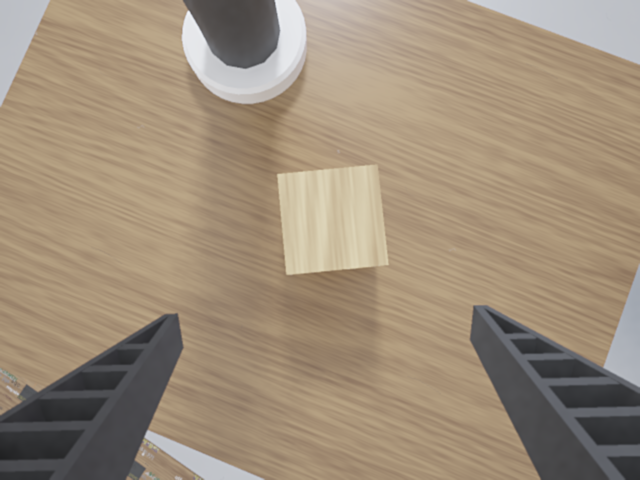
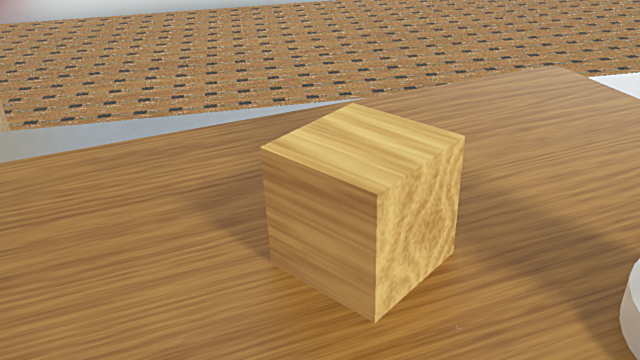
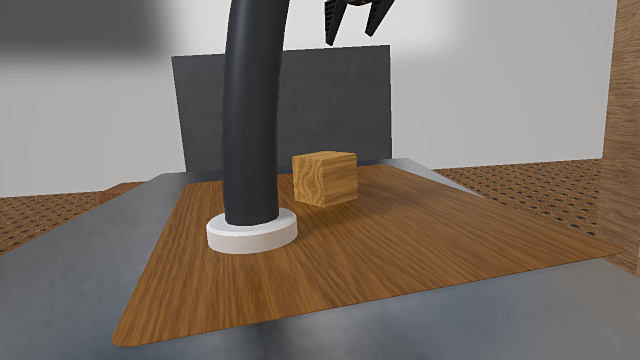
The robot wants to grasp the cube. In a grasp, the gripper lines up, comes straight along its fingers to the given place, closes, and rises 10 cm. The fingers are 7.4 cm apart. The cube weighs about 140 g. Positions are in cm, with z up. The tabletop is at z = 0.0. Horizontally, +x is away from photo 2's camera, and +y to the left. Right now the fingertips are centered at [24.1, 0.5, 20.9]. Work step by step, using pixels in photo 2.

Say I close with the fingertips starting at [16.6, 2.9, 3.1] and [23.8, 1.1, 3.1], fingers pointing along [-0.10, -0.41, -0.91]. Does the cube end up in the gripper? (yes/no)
Open fingertips: [237, 257] and [291, 168]
Their height above the table: 3.1 cm
Way in: clear.
The fingers overlap it by 1.2 cm from their tips.
They meet a corner or a slope.
That's too steep for friction to hold.
Answer: no
